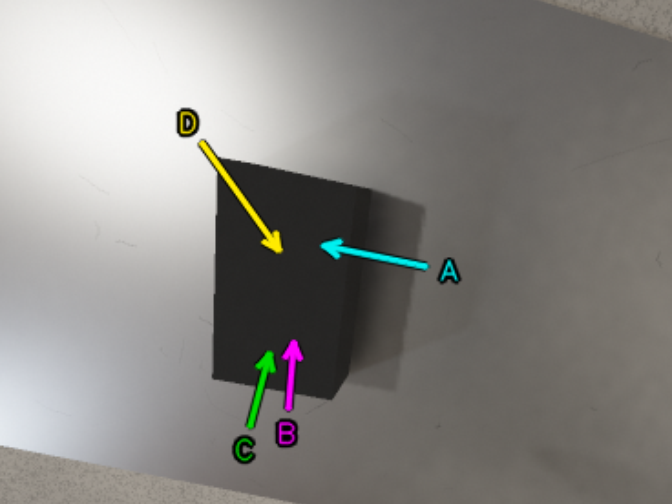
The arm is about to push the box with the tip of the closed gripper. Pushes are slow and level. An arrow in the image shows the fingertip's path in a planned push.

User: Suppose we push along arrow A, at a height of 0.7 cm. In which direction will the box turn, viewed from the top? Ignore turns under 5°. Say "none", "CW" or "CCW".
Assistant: CCW
